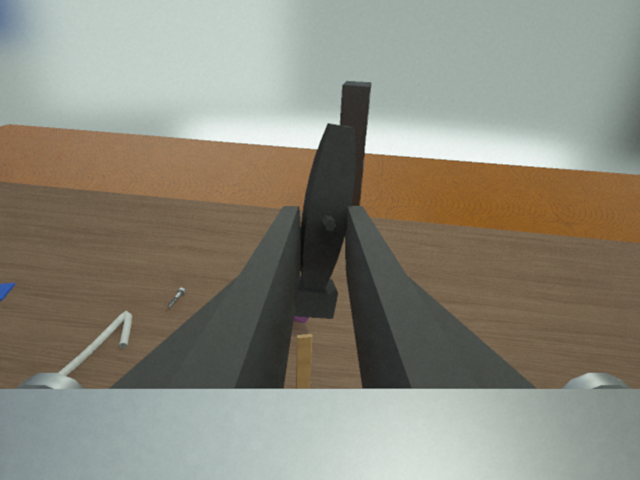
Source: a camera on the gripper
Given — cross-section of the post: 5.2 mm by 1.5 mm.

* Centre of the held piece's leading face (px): (308, 309)
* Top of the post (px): (304, 335)
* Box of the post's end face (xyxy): [297, 334, 312, 337]
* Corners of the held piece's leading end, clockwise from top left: (283, 299), (327, 302), (333, 319), (286, 316)
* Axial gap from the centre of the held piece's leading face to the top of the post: 11.4 mm
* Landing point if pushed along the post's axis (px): (307, 337)
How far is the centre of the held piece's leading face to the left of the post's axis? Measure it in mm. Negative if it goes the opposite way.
-0.8
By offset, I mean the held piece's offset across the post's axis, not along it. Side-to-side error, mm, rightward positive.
0.8 mm
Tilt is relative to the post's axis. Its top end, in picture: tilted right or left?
right
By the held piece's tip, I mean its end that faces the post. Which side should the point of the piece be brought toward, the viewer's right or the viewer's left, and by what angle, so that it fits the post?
The viewer's right, 7.1°
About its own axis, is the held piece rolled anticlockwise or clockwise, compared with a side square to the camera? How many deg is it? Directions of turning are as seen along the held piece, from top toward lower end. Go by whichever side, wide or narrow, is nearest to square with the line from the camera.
Anticlockwise, 12.1°
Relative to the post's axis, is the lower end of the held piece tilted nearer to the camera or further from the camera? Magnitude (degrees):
Nearer, 8.2°
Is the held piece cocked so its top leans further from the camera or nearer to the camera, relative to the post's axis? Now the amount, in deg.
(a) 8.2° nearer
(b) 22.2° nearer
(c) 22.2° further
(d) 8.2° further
d
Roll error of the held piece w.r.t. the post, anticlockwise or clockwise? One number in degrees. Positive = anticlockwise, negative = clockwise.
-2.3
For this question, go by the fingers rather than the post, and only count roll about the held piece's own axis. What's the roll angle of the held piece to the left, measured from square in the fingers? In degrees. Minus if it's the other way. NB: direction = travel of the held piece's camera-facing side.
-9.3
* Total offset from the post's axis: 1.0 mm
